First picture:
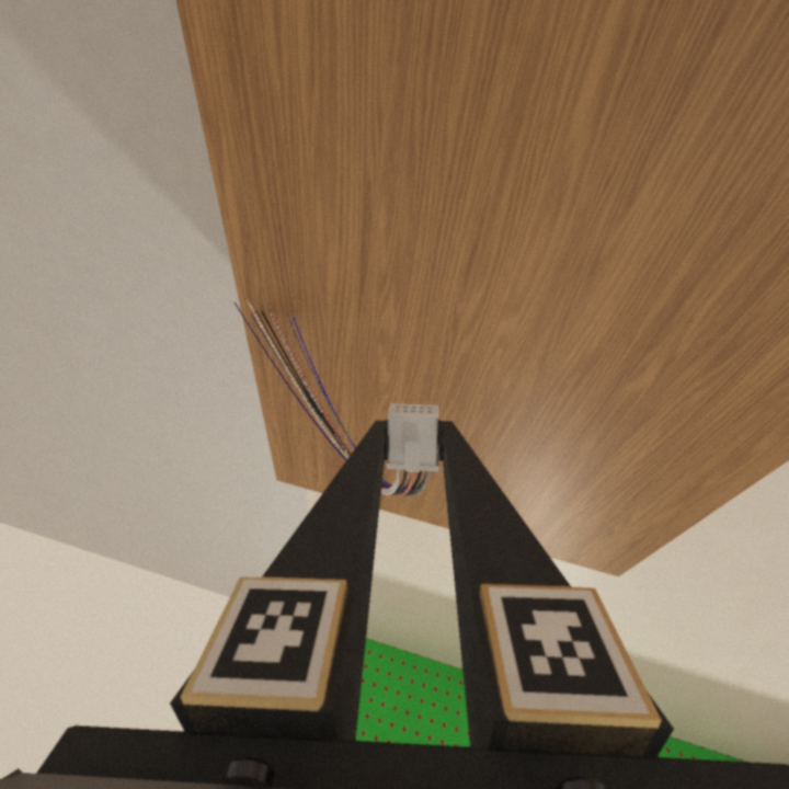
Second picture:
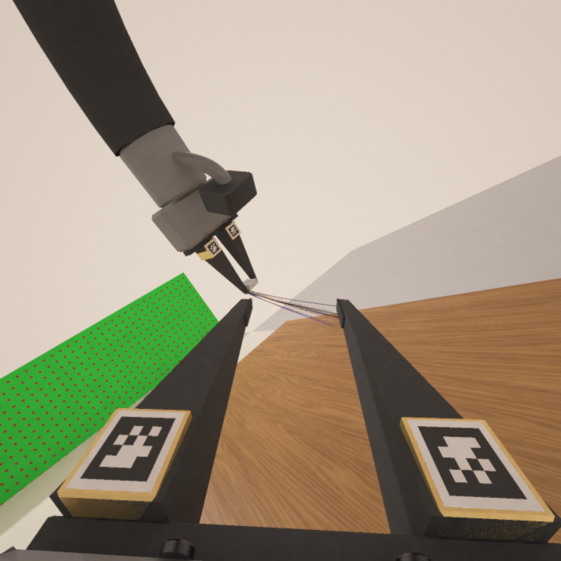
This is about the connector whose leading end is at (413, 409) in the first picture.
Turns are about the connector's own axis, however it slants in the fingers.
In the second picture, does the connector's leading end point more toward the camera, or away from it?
Toward

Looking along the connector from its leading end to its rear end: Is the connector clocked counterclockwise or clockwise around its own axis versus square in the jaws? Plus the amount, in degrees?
3.9 degrees clockwise
